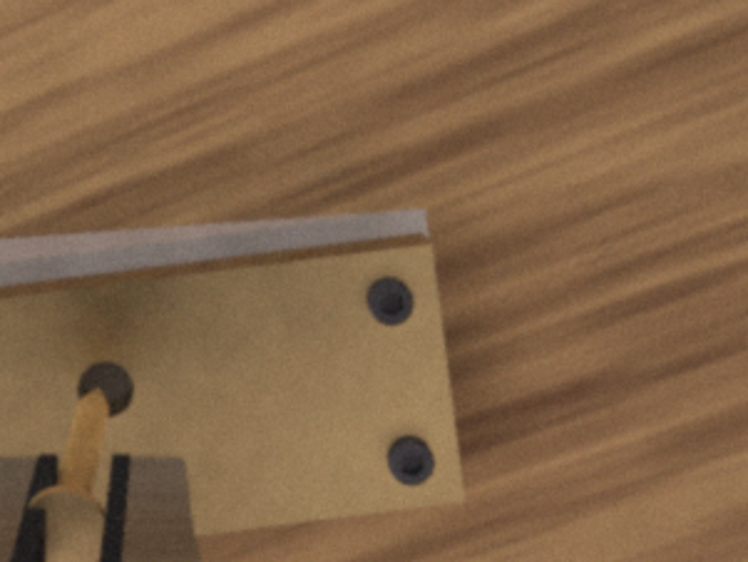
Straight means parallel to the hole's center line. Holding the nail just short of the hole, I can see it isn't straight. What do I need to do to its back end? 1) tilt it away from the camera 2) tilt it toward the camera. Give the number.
2
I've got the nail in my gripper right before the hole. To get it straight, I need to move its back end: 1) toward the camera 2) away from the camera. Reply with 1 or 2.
1
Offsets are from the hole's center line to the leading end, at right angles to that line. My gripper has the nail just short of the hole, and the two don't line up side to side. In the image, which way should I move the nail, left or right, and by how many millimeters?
Right, 0.8 mm
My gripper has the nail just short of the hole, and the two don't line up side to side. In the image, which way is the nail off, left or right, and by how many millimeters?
Left, 0.8 mm
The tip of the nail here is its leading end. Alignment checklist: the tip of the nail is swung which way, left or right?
right
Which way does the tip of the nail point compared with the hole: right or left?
Right
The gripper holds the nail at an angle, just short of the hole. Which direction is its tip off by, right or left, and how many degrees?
Right, 2 degrees
